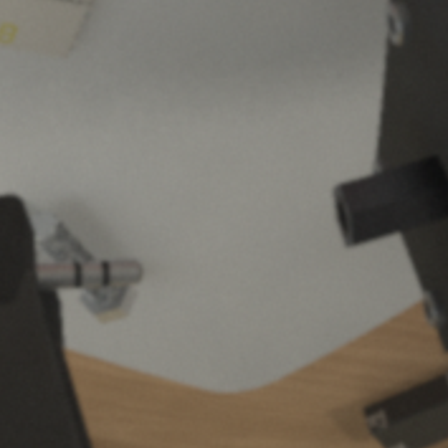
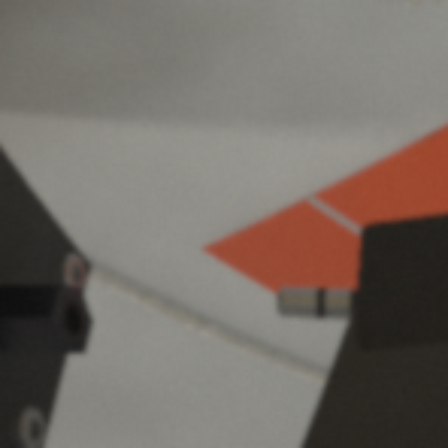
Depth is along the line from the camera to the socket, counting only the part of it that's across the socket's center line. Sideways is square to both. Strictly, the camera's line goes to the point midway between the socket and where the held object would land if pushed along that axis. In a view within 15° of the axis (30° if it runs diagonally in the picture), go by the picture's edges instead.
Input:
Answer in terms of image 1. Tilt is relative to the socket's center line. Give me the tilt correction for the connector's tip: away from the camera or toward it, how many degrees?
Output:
Toward the camera, 12°

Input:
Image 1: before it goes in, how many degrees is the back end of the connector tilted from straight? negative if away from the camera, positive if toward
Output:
+12°

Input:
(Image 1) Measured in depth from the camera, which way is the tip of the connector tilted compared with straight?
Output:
Away from the camera

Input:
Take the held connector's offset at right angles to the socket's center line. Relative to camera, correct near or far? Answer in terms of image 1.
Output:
Near

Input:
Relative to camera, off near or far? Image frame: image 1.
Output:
Far

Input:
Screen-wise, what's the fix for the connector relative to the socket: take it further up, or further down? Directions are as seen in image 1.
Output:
Take it further up on the screen.

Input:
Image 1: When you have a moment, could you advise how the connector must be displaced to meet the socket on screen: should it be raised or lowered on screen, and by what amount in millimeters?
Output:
Raised, 1 mm

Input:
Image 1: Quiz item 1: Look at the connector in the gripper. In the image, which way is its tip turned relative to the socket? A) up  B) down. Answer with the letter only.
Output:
B

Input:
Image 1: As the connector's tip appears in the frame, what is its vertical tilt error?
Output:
Tip tilted down

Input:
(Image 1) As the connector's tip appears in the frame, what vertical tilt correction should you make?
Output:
Tip tilted up
